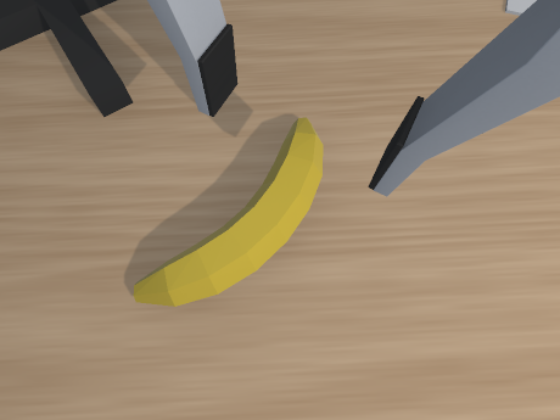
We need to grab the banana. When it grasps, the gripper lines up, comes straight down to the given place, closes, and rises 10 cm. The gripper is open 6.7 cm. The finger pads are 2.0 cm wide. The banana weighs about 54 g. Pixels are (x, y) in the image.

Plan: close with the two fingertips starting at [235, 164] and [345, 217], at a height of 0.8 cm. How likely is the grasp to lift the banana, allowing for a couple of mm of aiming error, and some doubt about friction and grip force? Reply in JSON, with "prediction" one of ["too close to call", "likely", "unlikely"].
{"prediction": "likely"}
